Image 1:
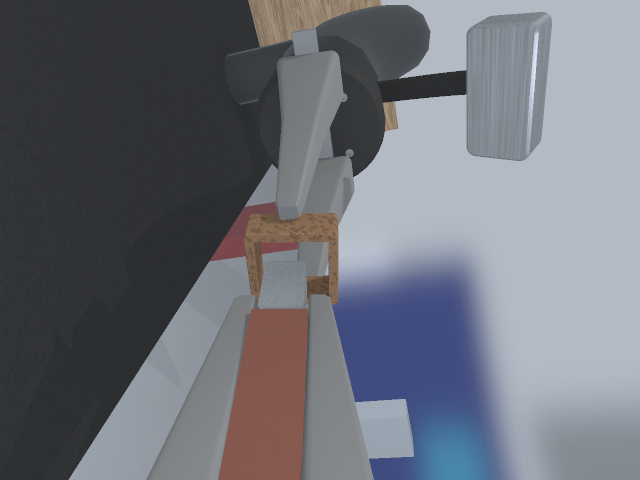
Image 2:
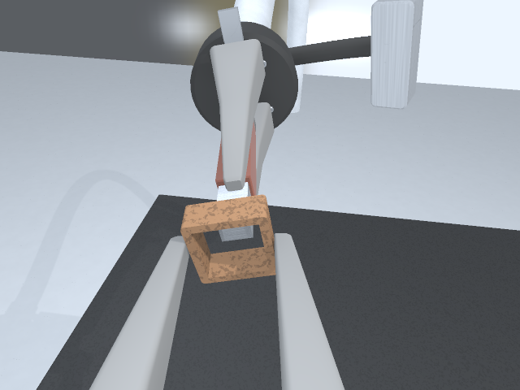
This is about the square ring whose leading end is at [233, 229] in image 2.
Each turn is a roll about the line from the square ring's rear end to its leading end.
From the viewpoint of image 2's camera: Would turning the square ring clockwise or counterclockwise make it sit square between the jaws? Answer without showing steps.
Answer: clockwise

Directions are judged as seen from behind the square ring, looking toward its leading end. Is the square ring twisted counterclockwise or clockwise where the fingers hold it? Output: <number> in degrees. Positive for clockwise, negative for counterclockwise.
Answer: -7.5
